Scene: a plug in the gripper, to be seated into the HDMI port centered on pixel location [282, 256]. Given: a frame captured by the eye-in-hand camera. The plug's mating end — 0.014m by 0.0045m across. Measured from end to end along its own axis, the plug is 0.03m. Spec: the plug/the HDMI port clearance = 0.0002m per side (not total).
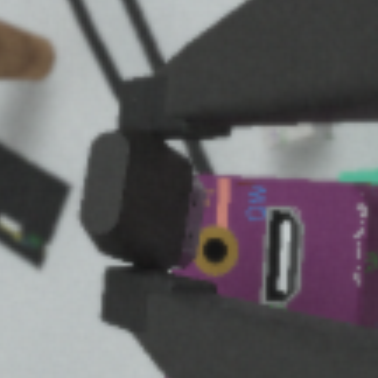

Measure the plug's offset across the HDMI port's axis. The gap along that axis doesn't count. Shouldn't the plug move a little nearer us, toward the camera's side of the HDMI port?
Yes
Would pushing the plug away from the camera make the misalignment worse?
Yes
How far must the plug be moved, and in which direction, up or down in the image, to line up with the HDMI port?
6 mm down
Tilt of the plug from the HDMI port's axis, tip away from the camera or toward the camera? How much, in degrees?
Away, 3°
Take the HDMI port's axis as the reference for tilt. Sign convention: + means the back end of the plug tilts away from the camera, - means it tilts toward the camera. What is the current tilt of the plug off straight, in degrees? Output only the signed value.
-3
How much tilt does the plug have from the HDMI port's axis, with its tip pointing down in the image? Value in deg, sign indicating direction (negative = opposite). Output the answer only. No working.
+10
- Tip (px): [188, 223]
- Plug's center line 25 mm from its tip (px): [119, 189]
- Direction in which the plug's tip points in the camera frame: [0.41, 0.17, 0.89]
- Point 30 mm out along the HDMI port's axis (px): [209, 262]
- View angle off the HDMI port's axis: 19°
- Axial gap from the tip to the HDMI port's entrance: 18 mm
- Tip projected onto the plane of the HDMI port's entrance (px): [234, 223]
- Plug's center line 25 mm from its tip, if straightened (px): [108, 223]
